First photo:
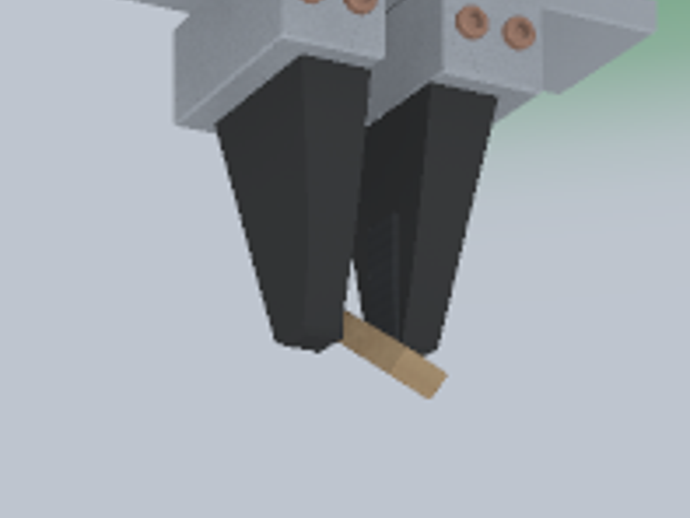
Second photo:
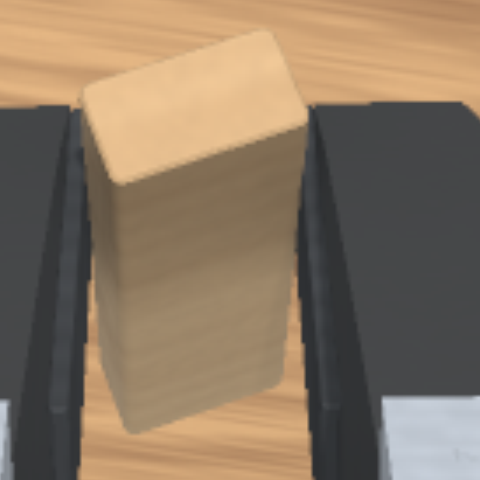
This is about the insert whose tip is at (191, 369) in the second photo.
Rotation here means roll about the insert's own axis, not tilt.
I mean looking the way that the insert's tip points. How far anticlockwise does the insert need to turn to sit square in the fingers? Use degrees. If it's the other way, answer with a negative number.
-19.4
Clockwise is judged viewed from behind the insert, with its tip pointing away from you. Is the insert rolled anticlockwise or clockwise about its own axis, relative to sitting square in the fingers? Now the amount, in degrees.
19.4° anticlockwise
